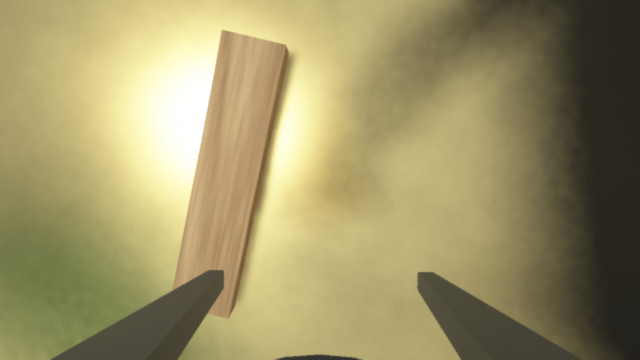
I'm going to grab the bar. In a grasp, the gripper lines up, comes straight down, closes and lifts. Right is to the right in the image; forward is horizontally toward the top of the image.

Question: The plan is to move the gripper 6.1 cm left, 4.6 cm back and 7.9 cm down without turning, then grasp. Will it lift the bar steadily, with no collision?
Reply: Yes

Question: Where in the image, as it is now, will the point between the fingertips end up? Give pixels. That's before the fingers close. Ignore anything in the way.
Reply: [234, 295]

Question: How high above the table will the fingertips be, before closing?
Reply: 0.5 cm

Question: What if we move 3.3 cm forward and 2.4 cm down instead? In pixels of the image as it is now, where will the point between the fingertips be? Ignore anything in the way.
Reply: [320, 197]

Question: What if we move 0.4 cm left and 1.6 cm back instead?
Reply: [312, 313]
